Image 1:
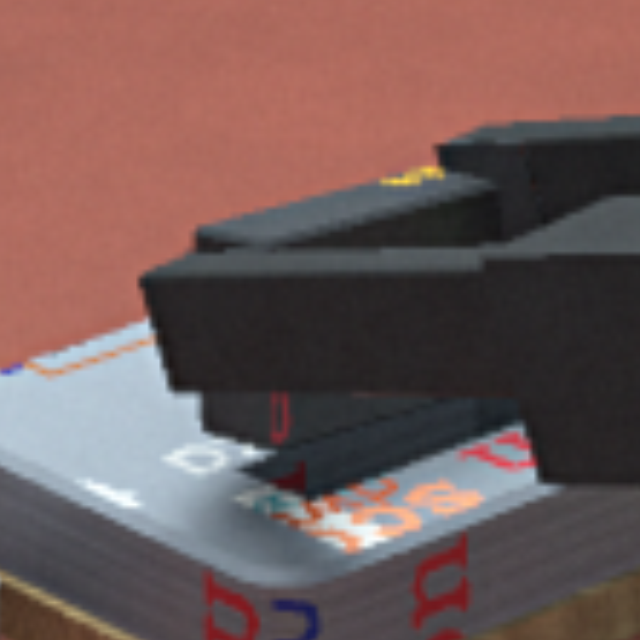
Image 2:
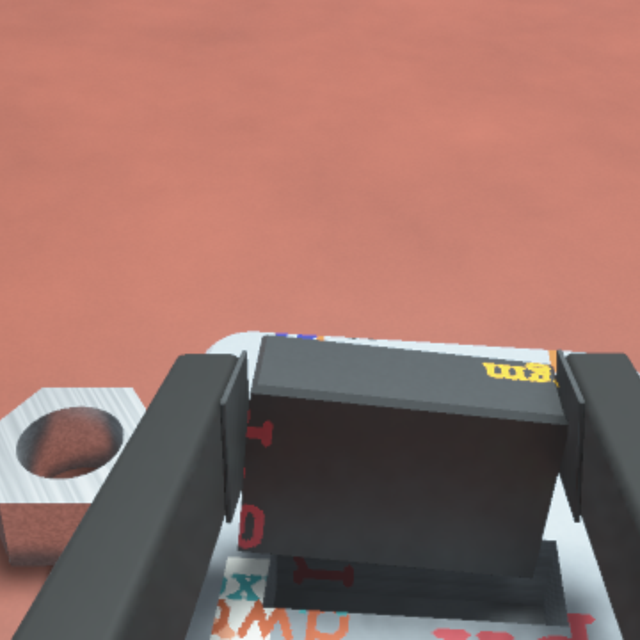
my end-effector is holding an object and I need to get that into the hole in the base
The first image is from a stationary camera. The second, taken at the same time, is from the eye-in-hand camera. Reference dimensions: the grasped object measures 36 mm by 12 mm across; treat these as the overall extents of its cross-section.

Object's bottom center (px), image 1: (354, 411)
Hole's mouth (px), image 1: (394, 439)
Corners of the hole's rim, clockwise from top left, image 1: (233, 468), (475, 379), (553, 411), (310, 503)
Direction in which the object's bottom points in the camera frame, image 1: [0.05, 0.94, 0.35]
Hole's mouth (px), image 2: (415, 572)
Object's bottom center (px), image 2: (385, 534)
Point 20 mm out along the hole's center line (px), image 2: (427, 455)
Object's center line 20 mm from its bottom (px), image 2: (406, 404)
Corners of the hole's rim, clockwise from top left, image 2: (276, 523), (556, 540), (569, 626), (261, 607)
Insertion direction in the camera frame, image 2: [-0.05, 0.86, 0.50]
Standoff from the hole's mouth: 4.1 mm
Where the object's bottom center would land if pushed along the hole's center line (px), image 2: (383, 556)
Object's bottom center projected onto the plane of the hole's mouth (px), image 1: (355, 444)

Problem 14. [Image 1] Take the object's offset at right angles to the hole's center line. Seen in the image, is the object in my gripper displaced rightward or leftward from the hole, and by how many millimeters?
Leftward, 4.6 mm

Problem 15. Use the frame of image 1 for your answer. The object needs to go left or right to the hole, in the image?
Right

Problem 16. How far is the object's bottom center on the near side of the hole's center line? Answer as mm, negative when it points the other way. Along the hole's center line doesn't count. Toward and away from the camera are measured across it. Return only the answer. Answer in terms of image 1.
1.1

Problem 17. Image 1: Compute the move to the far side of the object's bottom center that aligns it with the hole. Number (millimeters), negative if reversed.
1.1

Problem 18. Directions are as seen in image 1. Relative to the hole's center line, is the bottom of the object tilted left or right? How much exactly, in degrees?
Right, 1 degree

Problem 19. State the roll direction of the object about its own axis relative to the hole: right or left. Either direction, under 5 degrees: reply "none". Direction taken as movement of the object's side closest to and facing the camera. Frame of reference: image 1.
none

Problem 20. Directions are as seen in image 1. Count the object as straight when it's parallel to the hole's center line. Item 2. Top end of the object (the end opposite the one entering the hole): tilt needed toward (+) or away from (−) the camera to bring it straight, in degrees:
7°
